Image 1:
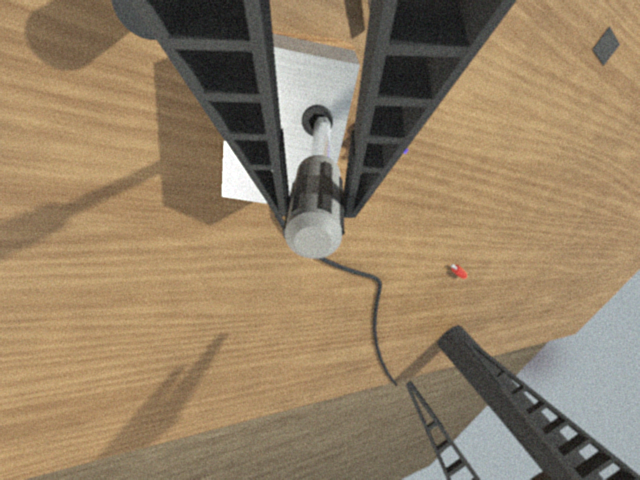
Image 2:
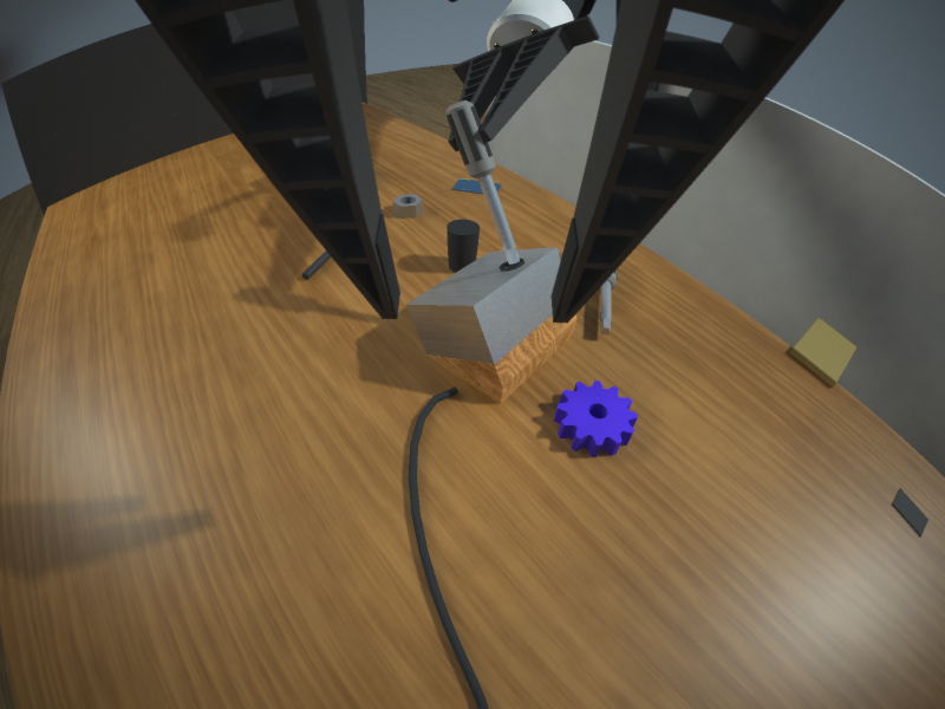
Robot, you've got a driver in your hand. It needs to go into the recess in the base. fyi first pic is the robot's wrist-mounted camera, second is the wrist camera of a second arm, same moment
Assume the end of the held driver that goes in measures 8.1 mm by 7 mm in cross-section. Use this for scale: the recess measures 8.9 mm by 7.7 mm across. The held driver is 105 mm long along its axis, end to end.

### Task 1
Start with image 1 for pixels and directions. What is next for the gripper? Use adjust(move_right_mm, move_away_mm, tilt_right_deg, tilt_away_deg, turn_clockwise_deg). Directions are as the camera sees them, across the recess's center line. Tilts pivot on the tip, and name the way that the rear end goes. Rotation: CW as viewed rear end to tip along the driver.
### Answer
adjust(-2.8, -0.6, 1, 0, 9)
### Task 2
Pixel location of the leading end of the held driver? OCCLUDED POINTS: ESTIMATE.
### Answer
(322, 123)
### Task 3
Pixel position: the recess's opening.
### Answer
(317, 122)
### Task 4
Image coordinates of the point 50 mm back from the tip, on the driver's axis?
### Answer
(319, 163)
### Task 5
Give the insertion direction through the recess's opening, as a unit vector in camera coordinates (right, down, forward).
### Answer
[0.01, -0.59, 0.81]
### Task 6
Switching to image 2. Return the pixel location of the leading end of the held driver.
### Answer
(514, 262)
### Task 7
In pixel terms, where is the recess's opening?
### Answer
(511, 263)
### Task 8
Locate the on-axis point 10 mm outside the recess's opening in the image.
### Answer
(506, 248)
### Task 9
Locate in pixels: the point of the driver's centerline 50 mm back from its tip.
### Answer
(488, 187)
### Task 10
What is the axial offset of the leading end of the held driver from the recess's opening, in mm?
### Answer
0.2 mm
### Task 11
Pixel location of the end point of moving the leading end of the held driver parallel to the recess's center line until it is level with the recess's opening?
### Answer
(514, 262)
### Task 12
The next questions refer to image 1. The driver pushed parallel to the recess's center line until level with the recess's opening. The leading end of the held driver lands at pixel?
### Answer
(322, 123)
